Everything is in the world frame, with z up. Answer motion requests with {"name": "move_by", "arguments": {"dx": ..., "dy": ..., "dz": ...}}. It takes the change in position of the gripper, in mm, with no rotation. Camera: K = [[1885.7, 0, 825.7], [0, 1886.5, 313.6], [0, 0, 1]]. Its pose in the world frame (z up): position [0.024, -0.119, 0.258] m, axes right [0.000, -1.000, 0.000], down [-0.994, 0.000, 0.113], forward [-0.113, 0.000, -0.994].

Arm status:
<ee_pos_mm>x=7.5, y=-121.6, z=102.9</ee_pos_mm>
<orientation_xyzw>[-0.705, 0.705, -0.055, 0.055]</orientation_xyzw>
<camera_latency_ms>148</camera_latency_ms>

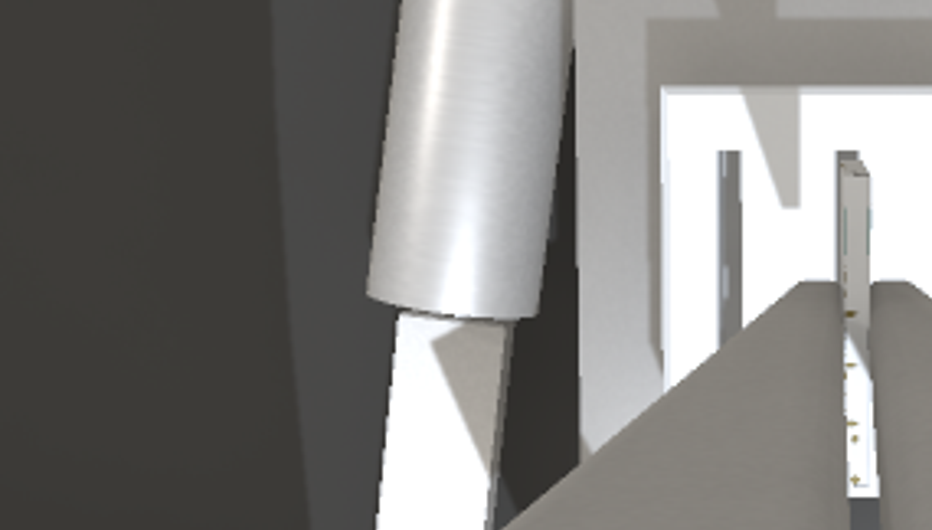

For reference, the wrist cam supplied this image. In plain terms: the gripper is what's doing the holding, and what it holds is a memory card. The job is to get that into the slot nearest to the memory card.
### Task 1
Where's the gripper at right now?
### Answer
x=7.5, y=-121.6, z=102.9
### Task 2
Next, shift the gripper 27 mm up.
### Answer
{"name": "move_by", "arguments": {"dx": 0.0, "dy": 0.0, "dz": 27.0}}
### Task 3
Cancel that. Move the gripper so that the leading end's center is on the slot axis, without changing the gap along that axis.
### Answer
{"name": "move_by", "arguments": {"dx": -0.1, "dy": 0.1, "dz": 0.0}}
